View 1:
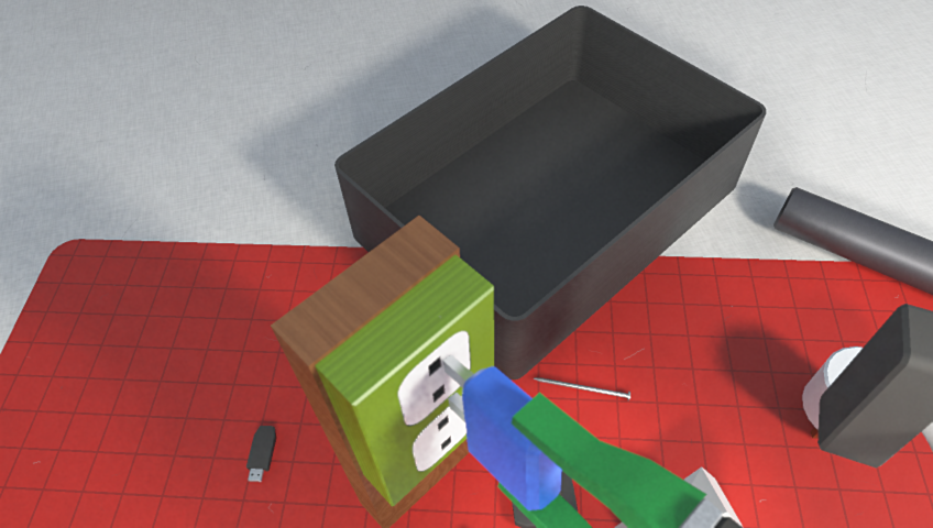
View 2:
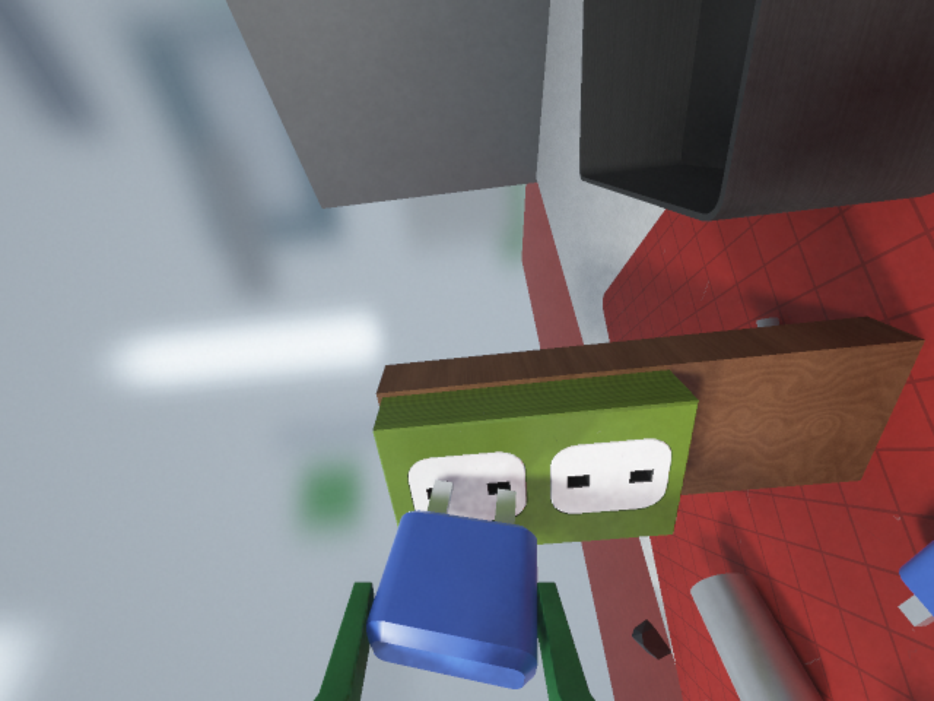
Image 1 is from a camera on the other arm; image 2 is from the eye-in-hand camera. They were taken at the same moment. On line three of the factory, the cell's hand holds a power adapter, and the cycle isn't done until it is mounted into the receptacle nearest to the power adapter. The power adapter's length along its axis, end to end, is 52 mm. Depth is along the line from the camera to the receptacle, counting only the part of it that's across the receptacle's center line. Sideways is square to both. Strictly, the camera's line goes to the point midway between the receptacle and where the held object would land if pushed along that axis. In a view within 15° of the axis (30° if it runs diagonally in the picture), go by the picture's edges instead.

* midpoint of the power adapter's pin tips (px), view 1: [449, 381]
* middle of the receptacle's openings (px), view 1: [436, 380]
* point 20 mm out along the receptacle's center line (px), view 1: [475, 417]
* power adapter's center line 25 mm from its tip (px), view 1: [495, 423]
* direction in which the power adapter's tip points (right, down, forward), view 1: [-0.64, -0.49, 0.59]
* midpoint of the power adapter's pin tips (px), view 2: [475, 488]
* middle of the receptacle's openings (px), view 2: [468, 490]
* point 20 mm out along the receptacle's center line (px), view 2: [470, 540]
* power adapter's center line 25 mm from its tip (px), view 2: [463, 557]
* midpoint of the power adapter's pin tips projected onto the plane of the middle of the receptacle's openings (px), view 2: [474, 482]
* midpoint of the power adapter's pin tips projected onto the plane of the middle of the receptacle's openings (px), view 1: [445, 376]
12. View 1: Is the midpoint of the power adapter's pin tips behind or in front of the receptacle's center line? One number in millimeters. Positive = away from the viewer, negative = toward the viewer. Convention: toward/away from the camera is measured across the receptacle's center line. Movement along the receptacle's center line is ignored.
3.6
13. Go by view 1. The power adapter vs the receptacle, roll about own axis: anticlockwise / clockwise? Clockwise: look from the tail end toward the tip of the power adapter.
clockwise
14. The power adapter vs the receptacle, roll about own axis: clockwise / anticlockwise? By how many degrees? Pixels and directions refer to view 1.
7° clockwise
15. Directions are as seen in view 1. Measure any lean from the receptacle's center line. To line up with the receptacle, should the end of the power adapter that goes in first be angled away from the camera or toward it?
toward
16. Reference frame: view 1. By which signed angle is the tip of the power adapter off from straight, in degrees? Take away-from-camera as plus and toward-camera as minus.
+11°
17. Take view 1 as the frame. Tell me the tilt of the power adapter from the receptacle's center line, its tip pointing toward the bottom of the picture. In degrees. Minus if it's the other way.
1
